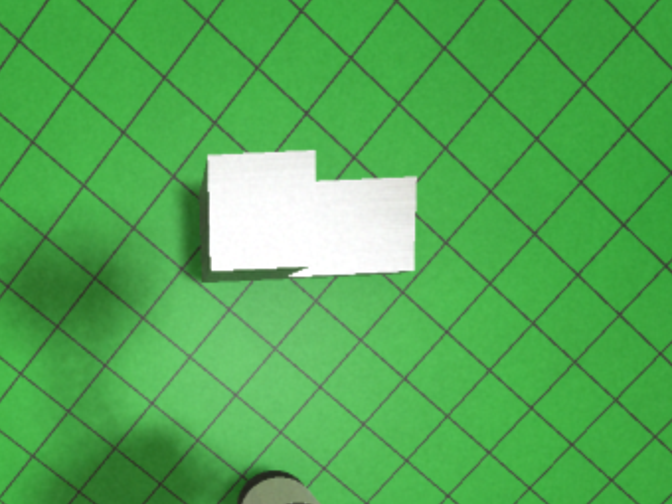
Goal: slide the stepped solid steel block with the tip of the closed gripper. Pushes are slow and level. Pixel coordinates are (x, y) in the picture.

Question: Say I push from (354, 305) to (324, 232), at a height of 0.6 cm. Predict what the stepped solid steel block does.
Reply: It slides, and turns counterclockwise by about 30° (seen from above).
